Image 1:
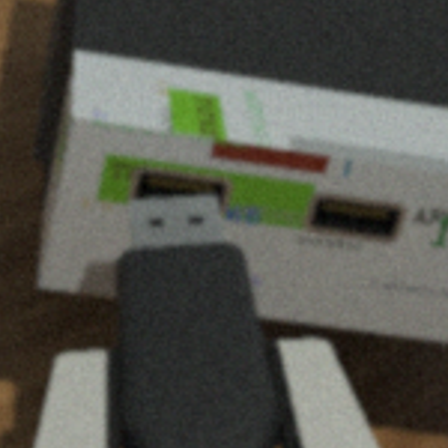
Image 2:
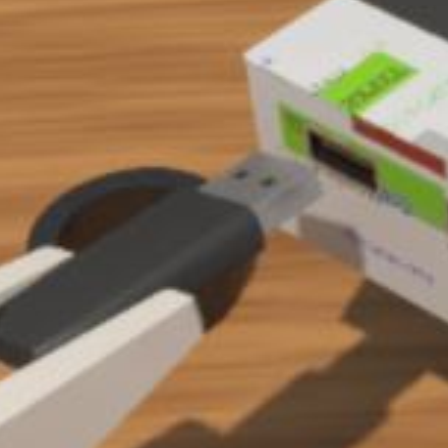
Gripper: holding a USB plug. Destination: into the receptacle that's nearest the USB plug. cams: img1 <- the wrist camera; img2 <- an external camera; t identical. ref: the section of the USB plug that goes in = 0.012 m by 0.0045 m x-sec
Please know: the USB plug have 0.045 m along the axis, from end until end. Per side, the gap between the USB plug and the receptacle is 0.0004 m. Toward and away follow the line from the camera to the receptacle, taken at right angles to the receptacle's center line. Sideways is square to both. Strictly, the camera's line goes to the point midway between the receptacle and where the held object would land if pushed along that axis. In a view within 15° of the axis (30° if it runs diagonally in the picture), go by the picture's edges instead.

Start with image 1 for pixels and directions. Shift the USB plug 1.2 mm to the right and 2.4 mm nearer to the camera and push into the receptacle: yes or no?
No. That move goes the wrong way. Turn the USB plug 13.2° clockwise, as seen from its rear end. Move the USB plug 1.2 mm to the right and 2.4 mm further from the camera. Then guide it straight in.
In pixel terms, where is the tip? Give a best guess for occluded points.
(173, 210)
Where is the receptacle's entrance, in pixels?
(180, 192)
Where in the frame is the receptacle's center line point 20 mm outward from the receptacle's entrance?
(190, 286)
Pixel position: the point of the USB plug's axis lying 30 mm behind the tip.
(193, 369)
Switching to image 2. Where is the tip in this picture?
(290, 171)
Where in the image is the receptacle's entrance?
(342, 160)
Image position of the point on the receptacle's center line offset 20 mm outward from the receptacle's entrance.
(231, 239)
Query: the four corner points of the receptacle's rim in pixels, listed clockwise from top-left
(306, 127), (374, 163), (378, 193), (311, 158)
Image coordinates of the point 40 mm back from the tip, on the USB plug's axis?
(50, 333)
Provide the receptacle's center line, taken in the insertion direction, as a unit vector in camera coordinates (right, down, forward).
[0.62, -0.45, 0.64]
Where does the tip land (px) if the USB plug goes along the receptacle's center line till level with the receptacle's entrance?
(330, 143)
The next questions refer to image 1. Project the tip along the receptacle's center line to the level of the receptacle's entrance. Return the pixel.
(170, 179)
